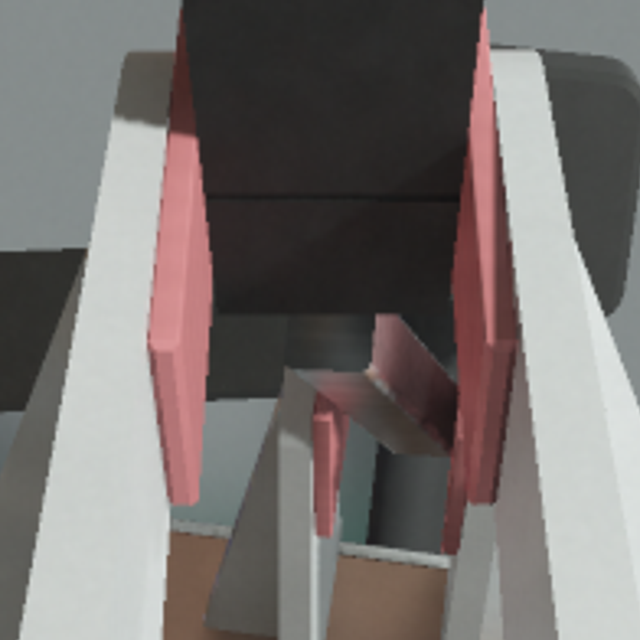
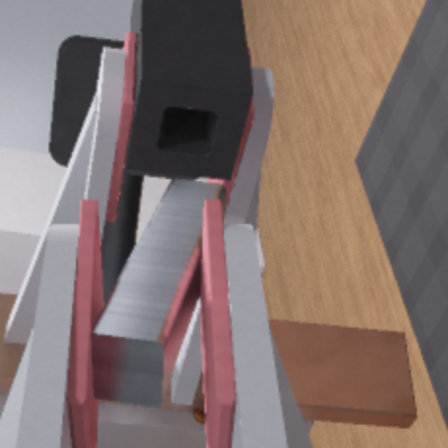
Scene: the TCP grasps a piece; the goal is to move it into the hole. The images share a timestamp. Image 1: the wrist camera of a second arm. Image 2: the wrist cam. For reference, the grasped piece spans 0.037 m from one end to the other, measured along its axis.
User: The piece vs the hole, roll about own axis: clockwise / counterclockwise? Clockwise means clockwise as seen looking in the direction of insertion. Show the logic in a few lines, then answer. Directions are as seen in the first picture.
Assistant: Across its tip, its midline runs from (326, 371) to (335, 282)
Matched to the hole, that would run from (332, 370) to (329, 282)
So it's rolled about 8° counterclockwise
Answer: counterclockwise
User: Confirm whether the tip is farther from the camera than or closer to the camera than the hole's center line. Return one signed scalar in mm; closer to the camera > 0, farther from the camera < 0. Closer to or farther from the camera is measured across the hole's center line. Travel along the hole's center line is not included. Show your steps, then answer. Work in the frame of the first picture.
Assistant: Tip at (330, 326), hole at (332, 219)
Gap along the axis ≈ 18.3 mm
Pushed straight in, it lands at (330, 192)
Its miss has a component of 27.1 px farther from the camera
Scale that way ≈ 12.1 px/mm
Offset = 27.1 / 12.1 = 2.2 mm
Answer: -2.2
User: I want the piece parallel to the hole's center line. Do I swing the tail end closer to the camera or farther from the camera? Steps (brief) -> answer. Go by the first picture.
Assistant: Tip at (330, 326)
30 mm back along its center line: (410, 405)
If it were straight, that would be at (331, 488)
The difference has a component of 73.6 px farther from the camera
At about 9.69 px/mm, that's 73.6 / 9.69 = 7.6 mm
Its tail end leans asin(7.6 / 30) = 15° that way, so its tip points closer to the camera
Answer: closer
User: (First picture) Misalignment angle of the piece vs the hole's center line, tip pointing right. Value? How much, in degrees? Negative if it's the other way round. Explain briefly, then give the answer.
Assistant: Tip at (330, 326)
30 mm back along its center line: (410, 405)
If it were straight, that would be at (331, 488)
The difference has a component of 80.5 px right
At about 10.64 px/mm, that's 80.5 / 10.64 = 7.6 mm
Its tail end leans asin(7.6 / 30) = 15° that way, so its tip points left
Answer: -15
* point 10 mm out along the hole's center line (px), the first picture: (332, 295)
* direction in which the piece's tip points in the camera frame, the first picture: [-0.25, -0.32, -0.91]
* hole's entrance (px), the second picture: (187, 132)
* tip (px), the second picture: (196, 208)
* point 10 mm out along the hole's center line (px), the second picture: (190, 178)
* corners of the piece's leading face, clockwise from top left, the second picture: (168, 177), (226, 184), (222, 237), (166, 230)
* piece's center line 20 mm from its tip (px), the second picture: (163, 283)
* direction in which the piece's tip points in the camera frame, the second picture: [0.20, -0.49, 0.85]
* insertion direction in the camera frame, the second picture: [-0.01, -0.73, 0.68]
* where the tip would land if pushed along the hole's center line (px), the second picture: (191, 119)
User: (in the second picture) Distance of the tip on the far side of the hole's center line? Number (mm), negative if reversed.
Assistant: -2.2
